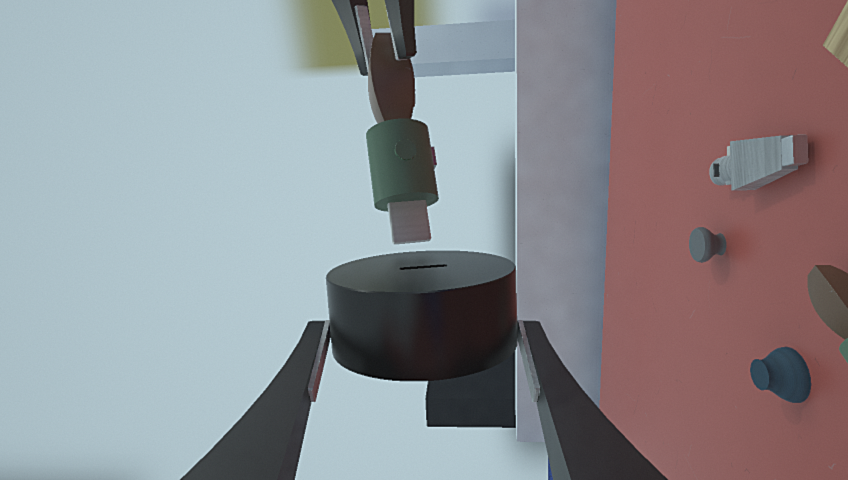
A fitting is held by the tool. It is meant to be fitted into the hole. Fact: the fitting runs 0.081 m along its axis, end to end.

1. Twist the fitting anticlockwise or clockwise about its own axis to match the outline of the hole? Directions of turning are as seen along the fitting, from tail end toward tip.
clockwise
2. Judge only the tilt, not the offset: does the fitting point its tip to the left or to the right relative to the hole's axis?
right
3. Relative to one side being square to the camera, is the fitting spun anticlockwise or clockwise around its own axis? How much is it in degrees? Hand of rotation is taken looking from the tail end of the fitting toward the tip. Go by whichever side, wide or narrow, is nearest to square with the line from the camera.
anticlockwise, 11 degrees
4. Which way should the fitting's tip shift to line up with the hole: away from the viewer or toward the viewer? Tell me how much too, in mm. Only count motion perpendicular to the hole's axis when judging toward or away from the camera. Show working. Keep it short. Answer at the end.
Tip at (412, 242), hole at (423, 267)
Gap along the axis ≈ 3.1 mm
Pushed straight in, it lands at (412, 250)
Its miss has a component of 16.6 px away from the viewer
Scale that way ≈ 0.6 px/mm
Offset = 16.6 / 0.6 = 27.7 mm
Final answer: toward, 27.7 mm
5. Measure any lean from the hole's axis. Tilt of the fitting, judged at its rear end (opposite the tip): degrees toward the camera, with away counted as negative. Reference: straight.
-21°
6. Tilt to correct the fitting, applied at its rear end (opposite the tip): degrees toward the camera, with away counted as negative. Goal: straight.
21°
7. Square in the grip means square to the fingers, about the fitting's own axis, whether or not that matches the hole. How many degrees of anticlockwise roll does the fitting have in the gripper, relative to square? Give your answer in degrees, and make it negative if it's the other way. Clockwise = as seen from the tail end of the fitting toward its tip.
-30
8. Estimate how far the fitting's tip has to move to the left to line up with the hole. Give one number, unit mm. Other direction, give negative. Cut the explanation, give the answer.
-3.2
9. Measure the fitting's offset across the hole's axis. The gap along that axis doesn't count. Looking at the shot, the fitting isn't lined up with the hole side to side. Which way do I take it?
Right
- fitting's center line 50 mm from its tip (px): (394, 111)
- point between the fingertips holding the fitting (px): (387, 66)
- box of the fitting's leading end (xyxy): [393, 239, 430, 244]
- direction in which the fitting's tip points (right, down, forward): [0.14, 0.97, -0.21]
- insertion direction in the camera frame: [0.05, 0.99, 0.15]
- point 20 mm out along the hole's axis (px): (419, 198)
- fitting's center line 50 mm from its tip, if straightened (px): (403, 93)
